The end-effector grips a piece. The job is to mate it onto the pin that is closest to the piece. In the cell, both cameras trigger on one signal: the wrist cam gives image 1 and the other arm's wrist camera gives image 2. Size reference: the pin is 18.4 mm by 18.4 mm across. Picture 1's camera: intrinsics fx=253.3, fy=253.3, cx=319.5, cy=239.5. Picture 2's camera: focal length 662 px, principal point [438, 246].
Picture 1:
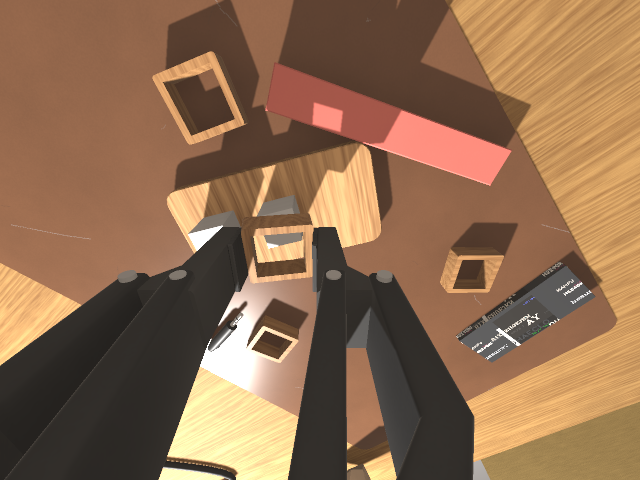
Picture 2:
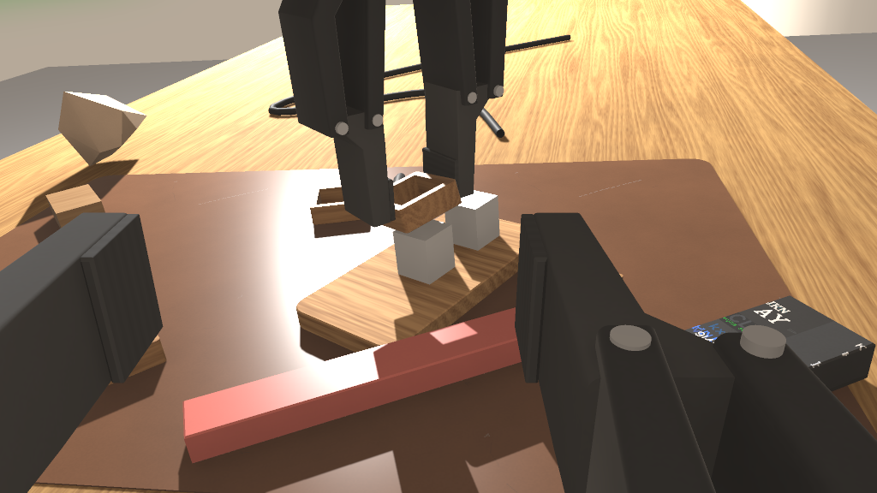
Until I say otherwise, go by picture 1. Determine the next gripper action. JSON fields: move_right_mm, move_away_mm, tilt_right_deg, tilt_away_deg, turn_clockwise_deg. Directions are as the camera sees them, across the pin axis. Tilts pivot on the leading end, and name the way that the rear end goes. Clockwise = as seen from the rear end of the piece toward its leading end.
{"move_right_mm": -1.1, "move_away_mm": -3.8, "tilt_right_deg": -9, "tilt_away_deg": -5, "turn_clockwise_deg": -14}
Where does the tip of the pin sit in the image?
[280, 229]
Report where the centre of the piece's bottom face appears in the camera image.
[279, 242]
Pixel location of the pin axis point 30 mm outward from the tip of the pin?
[272, 260]
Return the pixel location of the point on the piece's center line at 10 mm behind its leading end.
[280, 254]
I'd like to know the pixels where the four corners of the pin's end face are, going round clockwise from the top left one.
[256, 217], [292, 208], [302, 240], [268, 248]
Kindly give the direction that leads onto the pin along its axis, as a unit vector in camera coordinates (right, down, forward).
[-0.04, -0.46, 0.89]
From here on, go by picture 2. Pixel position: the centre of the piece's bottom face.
[415, 212]
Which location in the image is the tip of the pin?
[422, 228]
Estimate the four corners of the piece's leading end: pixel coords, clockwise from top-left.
[369, 221], [422, 192], [463, 202], [407, 234]
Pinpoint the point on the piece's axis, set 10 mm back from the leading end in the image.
[409, 191]
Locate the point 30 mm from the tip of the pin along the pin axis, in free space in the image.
[415, 163]
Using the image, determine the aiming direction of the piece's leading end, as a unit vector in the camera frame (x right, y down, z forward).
[0.26, 0.87, 0.42]
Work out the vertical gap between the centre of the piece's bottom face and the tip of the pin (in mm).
6 mm
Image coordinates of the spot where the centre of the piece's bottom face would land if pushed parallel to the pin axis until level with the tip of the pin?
[416, 225]
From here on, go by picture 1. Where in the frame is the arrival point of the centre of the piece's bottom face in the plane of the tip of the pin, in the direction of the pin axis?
[280, 236]
